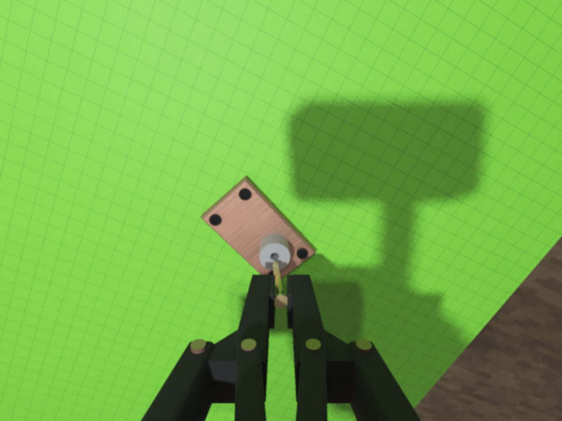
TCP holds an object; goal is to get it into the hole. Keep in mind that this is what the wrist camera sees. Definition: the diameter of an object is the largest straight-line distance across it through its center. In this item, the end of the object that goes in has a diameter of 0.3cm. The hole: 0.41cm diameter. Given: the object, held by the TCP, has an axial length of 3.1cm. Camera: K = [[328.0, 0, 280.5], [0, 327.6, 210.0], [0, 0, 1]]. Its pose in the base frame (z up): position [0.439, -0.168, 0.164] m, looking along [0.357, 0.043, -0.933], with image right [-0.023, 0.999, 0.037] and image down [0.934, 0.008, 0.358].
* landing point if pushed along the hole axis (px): (274, 258)
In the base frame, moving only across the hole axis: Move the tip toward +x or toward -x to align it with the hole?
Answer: -x
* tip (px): (274, 260)
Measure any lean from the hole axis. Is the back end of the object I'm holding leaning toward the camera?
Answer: No.
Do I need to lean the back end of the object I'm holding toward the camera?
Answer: Yes.
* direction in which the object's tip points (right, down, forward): [-0.10, -0.40, 0.91]
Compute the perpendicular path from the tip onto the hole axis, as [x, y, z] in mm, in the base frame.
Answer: [-1.0, 0.0, 0.0]
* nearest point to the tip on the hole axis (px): (274, 258)
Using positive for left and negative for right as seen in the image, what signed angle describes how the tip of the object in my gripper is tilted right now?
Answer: 3°
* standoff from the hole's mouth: 1.9 mm
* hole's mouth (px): (274, 257)
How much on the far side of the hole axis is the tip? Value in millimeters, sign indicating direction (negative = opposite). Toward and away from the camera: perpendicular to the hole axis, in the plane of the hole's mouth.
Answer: +1.0
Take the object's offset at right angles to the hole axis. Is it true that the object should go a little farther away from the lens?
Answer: No
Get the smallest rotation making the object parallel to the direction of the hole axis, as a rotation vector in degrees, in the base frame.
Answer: [4, -2, 0]
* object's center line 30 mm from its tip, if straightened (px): (276, 297)
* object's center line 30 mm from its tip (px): (280, 299)
